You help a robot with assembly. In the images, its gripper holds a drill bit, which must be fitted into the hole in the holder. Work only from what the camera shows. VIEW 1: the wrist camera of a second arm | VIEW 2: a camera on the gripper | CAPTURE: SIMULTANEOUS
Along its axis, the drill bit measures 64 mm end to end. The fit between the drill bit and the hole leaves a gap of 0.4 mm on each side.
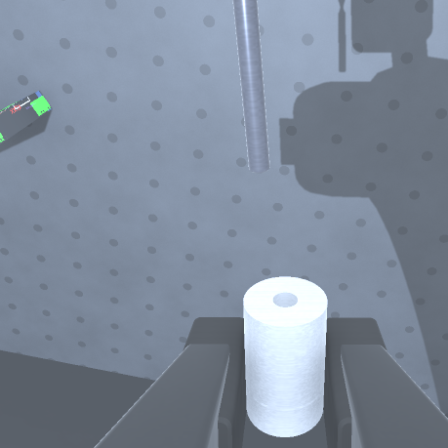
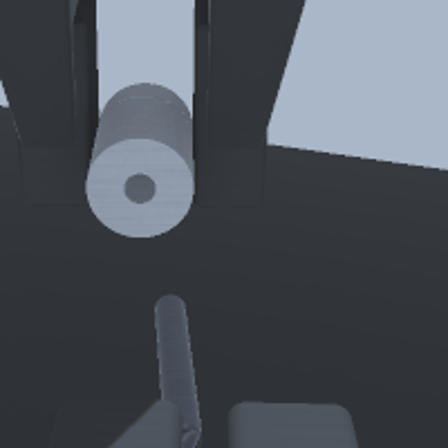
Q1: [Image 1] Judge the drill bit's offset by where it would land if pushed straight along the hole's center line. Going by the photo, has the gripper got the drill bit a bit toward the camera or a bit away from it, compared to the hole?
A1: A bit away from the camera, 6 mm.
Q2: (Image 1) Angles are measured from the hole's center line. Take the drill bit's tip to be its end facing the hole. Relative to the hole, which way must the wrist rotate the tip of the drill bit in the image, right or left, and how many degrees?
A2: Left, 4 degrees
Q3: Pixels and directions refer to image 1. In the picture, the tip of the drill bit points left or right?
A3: right
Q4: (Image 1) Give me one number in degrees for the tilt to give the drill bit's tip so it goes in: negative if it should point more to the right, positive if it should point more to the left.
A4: +4°
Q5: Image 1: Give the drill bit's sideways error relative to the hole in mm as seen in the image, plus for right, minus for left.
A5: -4 mm
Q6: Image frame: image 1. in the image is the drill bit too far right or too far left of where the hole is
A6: too far left
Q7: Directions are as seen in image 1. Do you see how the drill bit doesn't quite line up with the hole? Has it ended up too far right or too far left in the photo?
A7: It's ended up too far left.
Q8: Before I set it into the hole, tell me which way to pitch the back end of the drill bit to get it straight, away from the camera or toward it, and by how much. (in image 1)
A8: Away from the camera by 4°
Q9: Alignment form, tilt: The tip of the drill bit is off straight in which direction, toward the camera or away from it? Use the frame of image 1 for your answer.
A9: The tip is off straight by 4° away from the camera.
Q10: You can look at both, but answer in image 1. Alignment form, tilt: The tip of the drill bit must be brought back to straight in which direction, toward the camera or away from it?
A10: The tip must be brought back 4° toward the camera.
